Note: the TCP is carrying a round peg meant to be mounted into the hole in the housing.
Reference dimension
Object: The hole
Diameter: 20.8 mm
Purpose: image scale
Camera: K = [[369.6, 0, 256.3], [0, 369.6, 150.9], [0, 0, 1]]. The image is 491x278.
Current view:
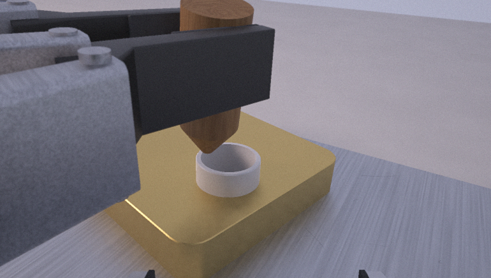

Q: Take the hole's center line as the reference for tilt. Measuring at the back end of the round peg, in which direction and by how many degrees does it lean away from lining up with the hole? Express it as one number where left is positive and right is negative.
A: -4°
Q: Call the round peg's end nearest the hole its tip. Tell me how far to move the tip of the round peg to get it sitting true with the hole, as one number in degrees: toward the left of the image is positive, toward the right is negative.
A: -4°
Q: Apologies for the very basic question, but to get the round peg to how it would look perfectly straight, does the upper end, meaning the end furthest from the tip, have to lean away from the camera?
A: Yes
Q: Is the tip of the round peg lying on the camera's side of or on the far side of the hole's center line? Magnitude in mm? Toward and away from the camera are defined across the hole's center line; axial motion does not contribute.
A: camera's side, 6.5 mm
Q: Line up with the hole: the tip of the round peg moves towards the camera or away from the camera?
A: away
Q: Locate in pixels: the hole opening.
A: (228,157)
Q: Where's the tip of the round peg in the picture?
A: (207,149)
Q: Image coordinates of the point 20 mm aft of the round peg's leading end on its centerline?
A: (210,100)
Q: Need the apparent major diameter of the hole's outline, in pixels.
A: 55 px
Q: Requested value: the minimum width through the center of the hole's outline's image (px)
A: 28 px
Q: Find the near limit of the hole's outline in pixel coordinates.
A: (229,172)
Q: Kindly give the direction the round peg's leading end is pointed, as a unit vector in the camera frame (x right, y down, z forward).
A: [-0.14, 0.77, 0.63]
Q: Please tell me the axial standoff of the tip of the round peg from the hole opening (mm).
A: 6.7 mm
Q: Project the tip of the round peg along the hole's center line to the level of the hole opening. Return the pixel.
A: (207,166)
